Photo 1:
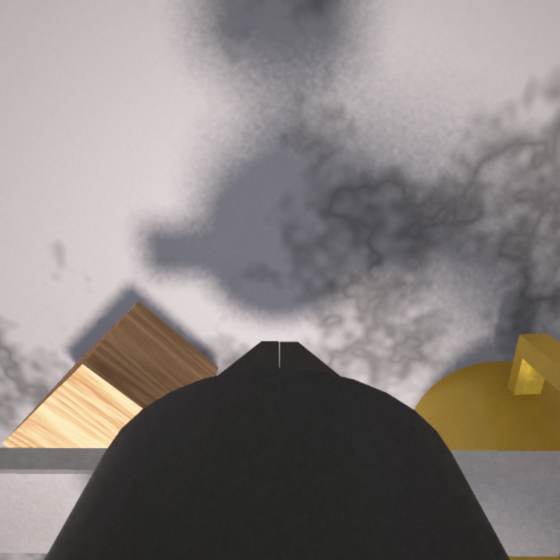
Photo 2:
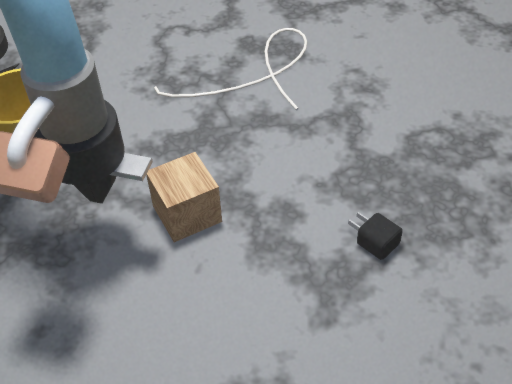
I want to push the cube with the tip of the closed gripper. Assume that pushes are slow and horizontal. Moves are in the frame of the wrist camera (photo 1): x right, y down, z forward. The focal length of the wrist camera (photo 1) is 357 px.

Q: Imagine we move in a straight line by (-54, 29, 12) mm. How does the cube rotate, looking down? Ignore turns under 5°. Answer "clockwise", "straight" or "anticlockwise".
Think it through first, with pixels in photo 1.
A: The push goes from (279, 349) to (139, 419).
In photo 1, it goes mostly left.
The center of mass is at (126, 399). Projected to the push's height, it's at (104, 437).
The push's line passes through the center of mass.
Pushing left, through the center of mass, slides it with almost no turn.
Answer: straight

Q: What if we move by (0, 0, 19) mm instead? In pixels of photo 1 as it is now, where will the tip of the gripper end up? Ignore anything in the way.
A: (279, 339)

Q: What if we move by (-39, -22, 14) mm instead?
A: (181, 286)

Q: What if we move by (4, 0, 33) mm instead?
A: (288, 335)

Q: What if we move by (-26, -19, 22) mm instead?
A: (216, 293)

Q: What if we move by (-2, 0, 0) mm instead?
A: (273, 349)

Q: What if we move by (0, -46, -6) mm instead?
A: (279, 215)
